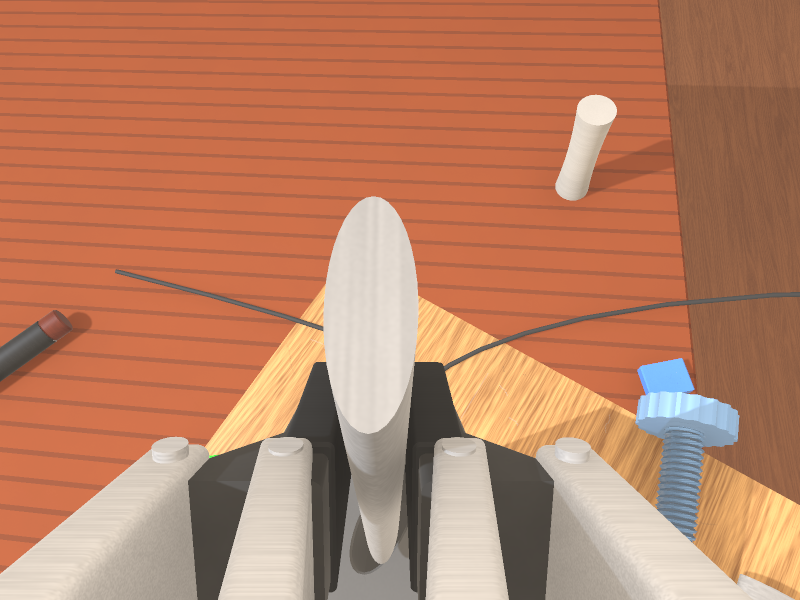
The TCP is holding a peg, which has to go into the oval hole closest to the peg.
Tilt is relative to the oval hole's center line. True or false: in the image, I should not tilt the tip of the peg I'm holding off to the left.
True

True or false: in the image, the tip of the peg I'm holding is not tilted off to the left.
False

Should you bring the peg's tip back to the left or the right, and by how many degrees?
The right, 2.2°

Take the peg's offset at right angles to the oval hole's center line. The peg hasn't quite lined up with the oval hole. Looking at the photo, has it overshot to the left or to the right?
It has overshot to the left.

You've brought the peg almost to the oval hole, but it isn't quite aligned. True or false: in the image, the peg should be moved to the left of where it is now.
False

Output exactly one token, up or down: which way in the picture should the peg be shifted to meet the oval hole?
down

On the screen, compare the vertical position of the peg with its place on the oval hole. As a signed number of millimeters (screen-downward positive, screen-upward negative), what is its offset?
-1 mm

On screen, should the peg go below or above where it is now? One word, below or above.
below

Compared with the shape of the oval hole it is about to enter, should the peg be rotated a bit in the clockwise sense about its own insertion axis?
Yes

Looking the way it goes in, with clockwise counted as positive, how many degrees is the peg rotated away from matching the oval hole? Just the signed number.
-27.2

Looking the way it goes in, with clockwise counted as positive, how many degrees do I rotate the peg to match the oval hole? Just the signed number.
+27.2
